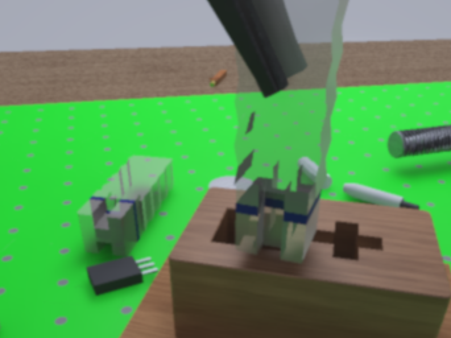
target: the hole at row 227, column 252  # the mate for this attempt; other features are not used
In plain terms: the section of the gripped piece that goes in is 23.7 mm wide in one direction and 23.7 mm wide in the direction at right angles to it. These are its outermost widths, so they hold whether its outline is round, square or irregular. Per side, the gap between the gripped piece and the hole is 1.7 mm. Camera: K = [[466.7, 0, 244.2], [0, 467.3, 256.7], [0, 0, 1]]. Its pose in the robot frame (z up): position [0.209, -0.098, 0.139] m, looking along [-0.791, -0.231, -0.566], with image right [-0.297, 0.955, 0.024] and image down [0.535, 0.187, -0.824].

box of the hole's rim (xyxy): [211, 208, 290, 249]
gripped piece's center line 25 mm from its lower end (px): (281, 176)
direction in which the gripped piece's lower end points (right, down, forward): [-0.02, 0.84, 0.54]
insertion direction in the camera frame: [-0.02, 0.82, 0.57]
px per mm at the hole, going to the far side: 1.3
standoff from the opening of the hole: 4.7 mm
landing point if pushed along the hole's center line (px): (276, 252)
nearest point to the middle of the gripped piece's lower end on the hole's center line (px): (253, 217)
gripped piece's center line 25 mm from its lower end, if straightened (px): (282, 177)

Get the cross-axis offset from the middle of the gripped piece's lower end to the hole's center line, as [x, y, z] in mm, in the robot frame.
[-13.6, -13.1, 0.0]

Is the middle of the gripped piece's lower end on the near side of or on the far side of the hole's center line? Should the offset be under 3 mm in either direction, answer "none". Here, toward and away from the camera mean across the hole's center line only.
near side

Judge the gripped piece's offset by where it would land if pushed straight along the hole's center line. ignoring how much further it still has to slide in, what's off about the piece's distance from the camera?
it's too close

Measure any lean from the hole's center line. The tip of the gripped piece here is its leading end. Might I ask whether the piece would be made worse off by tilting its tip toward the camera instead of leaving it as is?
Yes

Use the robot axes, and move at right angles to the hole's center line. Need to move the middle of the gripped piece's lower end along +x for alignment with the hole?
no
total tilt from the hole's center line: 2 deg
